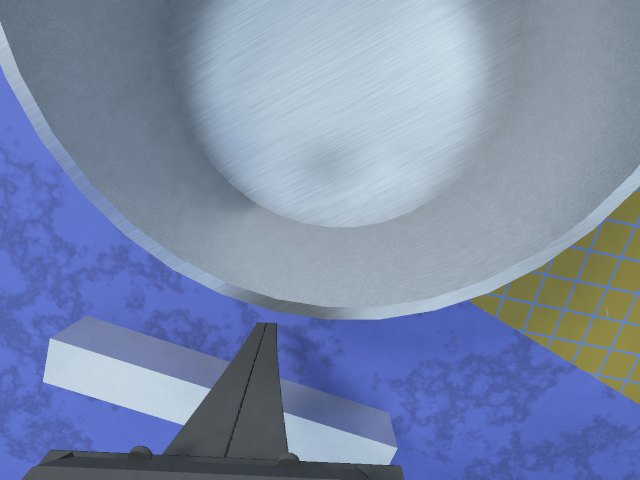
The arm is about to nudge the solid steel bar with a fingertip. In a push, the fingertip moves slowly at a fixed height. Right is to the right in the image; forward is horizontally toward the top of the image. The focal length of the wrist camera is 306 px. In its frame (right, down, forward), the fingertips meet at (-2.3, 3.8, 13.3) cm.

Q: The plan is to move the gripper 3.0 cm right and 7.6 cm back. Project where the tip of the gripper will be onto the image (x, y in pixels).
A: (333, 467)

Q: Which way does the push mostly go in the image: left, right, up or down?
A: down

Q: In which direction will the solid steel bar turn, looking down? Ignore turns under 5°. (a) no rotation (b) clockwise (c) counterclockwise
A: b

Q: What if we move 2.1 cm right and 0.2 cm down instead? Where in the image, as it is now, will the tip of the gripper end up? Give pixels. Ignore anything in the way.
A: (316, 325)

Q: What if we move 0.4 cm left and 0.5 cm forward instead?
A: (258, 316)

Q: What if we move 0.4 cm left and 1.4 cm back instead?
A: (259, 355)
